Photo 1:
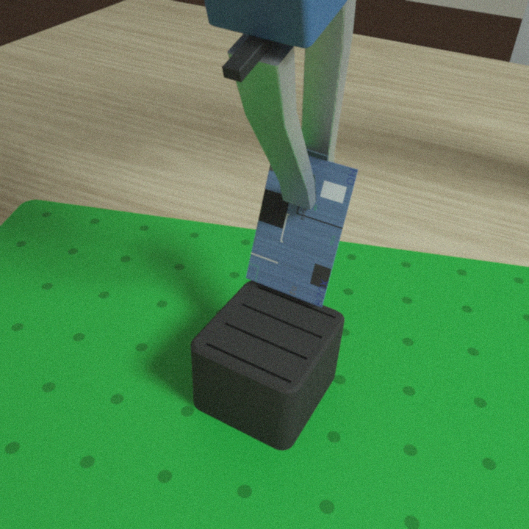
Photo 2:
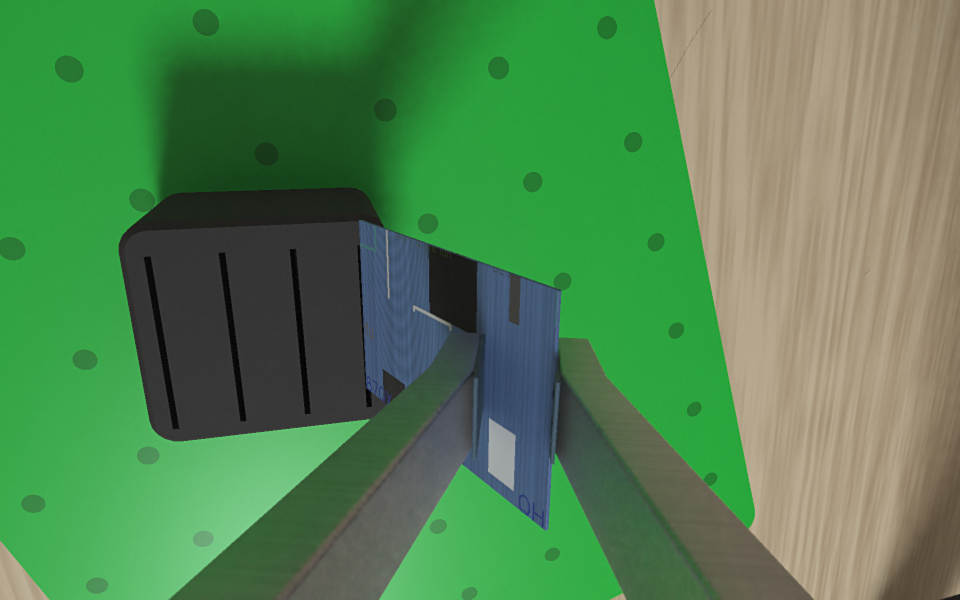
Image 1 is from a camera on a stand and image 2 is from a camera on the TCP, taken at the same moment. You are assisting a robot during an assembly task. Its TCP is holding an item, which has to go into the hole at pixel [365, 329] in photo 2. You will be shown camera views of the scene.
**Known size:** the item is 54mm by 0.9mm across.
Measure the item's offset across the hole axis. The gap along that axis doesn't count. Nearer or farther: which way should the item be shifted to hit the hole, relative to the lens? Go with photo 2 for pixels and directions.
Farther
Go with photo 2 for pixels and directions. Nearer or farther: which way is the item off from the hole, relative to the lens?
Nearer
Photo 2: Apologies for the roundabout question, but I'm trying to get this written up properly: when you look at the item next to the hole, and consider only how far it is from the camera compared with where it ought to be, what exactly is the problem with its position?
It's too close to the camera
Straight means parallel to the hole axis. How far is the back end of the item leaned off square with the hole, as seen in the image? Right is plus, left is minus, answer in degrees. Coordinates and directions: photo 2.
21°
